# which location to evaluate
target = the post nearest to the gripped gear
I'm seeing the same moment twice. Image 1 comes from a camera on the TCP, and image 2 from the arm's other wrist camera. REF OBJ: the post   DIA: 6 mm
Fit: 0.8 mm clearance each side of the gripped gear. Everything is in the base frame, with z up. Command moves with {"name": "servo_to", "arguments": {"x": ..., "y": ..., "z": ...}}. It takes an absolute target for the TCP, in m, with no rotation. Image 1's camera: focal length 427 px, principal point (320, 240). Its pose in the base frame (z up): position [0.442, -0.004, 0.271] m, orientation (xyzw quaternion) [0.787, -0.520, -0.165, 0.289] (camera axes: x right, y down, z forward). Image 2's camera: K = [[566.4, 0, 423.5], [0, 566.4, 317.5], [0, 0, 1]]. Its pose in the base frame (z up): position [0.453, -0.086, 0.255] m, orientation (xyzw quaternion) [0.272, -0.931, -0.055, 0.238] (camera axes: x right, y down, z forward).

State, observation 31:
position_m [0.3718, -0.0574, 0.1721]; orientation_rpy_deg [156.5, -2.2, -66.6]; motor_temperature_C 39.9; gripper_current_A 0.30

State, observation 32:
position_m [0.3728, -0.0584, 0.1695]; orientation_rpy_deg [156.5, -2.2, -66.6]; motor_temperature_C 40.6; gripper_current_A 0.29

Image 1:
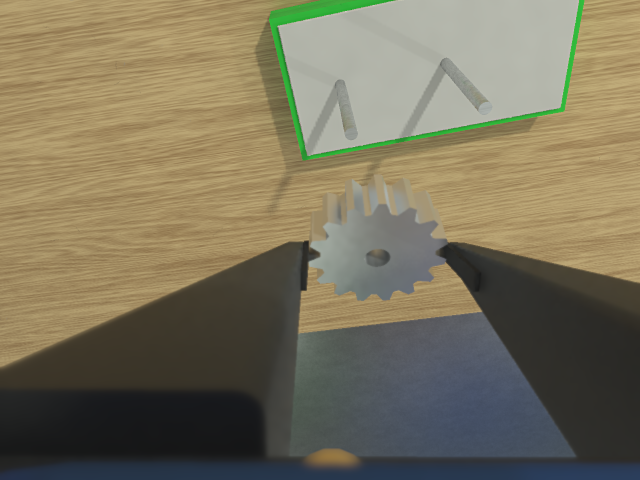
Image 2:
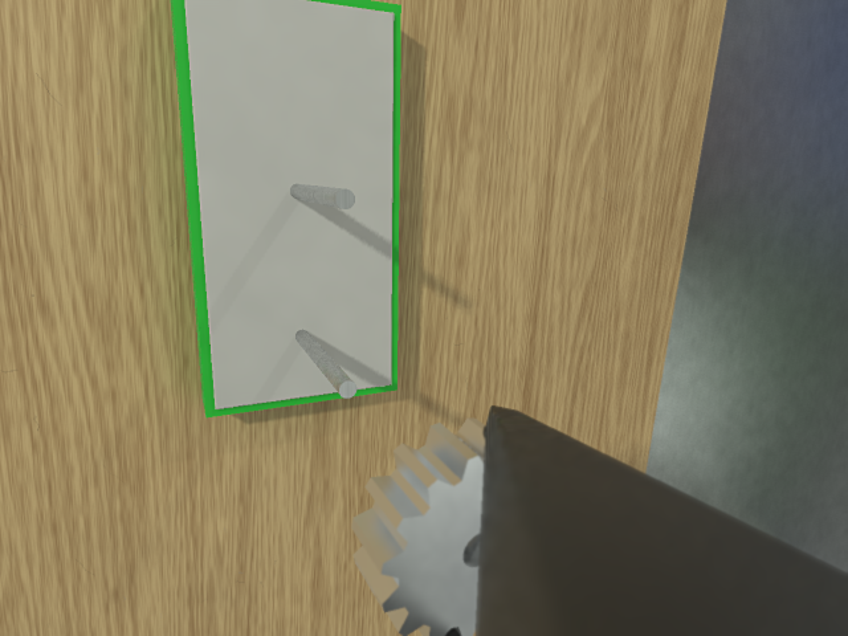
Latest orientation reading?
[156.5, -2.2, -66.6]
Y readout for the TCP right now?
-0.0584 m
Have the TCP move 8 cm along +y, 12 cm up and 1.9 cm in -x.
{"name": "servo_to", "arguments": {"x": 0.3538, "y": 0.0216, "z": 0.2895}}
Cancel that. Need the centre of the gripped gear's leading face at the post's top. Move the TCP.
{"name": "servo_to", "arguments": {"x": 0.3714, "y": -0.0591, "z": 0.0969}}
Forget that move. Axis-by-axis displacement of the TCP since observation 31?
[0.0010, -0.0010, -0.0026]
